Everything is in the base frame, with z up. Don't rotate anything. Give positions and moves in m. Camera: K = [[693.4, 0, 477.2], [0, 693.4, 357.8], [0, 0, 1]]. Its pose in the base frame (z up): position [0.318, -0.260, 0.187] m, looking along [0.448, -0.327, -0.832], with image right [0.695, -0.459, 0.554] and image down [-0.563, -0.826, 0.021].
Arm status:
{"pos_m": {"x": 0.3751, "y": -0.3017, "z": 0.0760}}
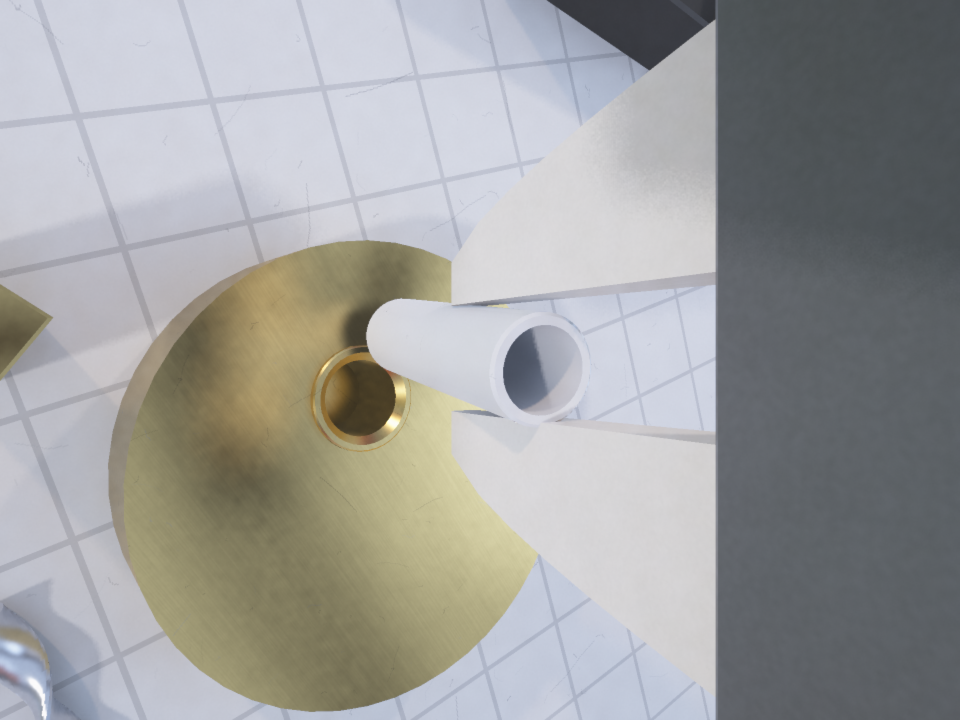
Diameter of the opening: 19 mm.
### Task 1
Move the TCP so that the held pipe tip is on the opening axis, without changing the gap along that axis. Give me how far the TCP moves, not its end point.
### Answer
{"x": -0.0139, "y": -0.0092, "z": 0.0000}
